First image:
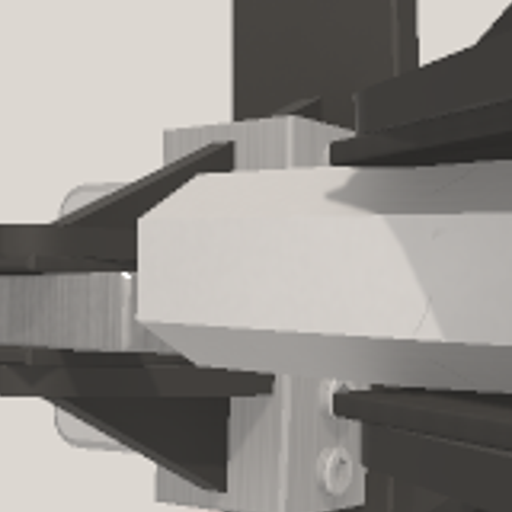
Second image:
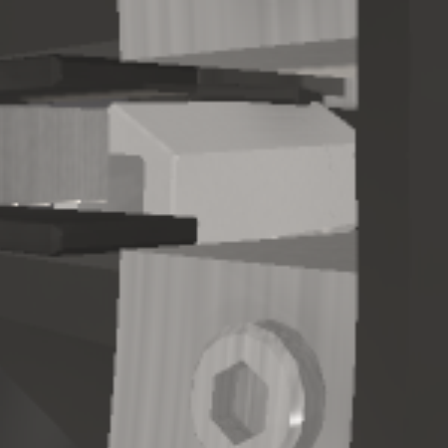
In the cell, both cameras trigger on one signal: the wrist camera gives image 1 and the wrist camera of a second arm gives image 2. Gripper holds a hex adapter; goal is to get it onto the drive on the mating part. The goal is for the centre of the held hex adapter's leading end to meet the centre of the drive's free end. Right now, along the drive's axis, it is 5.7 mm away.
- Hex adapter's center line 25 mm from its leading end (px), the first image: [482, 276]
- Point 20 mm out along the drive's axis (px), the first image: [343, 314]
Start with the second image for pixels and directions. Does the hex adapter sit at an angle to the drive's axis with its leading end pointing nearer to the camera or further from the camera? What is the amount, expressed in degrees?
Further, 4.8°
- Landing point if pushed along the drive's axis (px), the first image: [148, 271]
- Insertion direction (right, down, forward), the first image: [-0.51, 0.03, 0.86]
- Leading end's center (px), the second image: [110, 198]
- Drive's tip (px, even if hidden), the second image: [77, 155]
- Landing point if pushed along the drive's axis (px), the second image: [66, 200]
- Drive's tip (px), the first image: [157, 312]
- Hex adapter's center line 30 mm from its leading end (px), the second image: [299, 179]
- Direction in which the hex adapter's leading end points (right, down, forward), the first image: [-0.58, -0.01, 0.81]
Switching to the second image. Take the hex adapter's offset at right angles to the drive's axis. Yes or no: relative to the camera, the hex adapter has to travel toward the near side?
Yes
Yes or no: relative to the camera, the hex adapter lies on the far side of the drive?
Yes
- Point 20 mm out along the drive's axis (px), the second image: [210, 155]
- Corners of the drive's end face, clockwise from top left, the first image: [130, 276], [184, 279], [183, 347], [129, 347]
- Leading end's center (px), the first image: [195, 269]
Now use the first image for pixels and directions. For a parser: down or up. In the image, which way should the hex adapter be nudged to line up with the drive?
down
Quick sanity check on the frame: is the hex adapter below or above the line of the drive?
Above
